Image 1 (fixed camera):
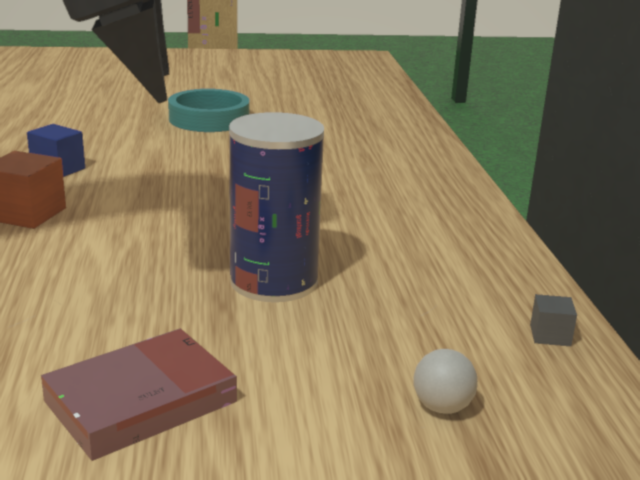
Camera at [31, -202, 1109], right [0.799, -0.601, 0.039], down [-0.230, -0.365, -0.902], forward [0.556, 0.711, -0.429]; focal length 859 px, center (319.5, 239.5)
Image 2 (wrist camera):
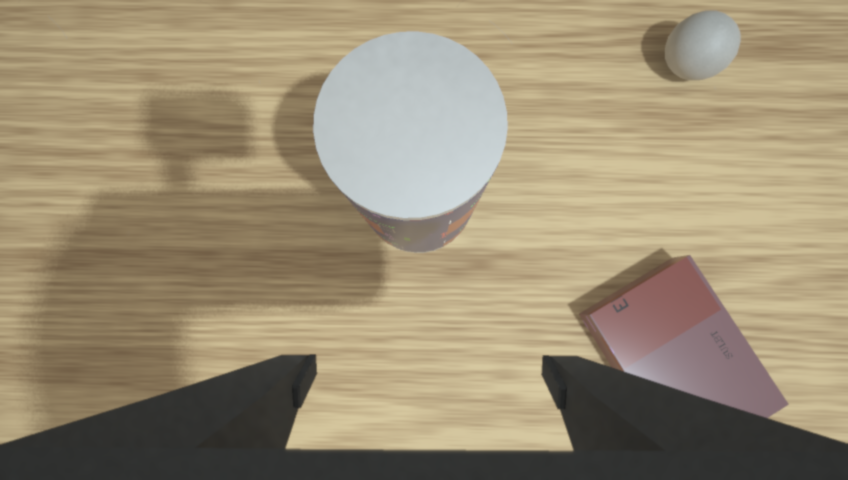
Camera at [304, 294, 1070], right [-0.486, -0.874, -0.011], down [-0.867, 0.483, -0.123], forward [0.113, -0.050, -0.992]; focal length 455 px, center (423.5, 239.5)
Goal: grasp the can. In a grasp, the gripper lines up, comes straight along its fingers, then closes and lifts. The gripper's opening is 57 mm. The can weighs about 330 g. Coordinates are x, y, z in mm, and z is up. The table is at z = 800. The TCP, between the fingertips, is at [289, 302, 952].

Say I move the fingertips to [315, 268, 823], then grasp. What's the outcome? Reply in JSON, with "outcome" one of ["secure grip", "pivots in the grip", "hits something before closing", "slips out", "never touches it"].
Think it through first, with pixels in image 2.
Open fingertips: [408, 255] and [512, 255]
Their height above the table: 23 mm
Way in: clear.
Between the pads: nothing. They close 1 mm to the side of it.
Answer: {"outcome": "never touches it"}

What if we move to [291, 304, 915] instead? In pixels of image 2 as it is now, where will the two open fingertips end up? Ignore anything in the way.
[337, 345] and [507, 346]
